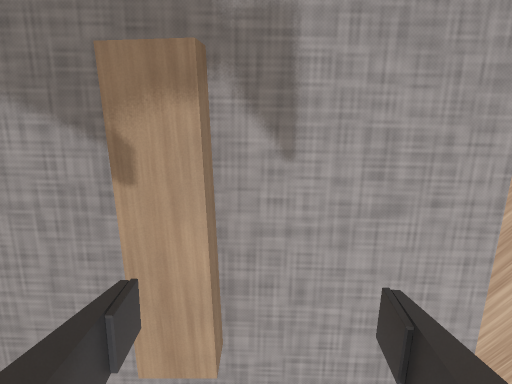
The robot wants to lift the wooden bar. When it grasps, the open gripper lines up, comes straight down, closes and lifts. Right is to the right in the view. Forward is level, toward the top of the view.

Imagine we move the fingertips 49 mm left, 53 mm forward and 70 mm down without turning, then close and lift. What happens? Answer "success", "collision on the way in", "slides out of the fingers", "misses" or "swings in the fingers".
misses

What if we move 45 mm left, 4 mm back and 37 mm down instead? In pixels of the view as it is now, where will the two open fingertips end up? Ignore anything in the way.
(58, 258) and (233, 264)

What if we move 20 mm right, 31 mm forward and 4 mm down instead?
(206, 198) and (456, 206)
